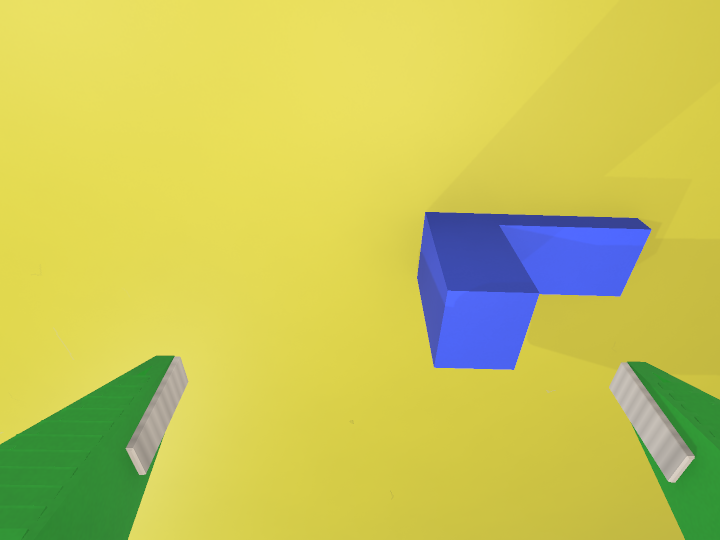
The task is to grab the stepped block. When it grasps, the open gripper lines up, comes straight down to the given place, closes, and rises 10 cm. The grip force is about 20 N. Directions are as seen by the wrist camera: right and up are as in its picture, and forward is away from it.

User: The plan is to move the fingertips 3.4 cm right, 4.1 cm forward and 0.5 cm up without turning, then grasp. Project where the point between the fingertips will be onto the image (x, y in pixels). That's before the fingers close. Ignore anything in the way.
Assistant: [484, 329]

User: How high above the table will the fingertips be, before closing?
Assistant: 5.1 cm

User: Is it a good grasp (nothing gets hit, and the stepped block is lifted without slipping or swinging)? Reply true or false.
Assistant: true

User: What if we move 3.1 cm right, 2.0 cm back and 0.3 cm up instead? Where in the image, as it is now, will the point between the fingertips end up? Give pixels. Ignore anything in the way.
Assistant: [557, 382]

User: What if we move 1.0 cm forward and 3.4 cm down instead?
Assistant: [395, 485]
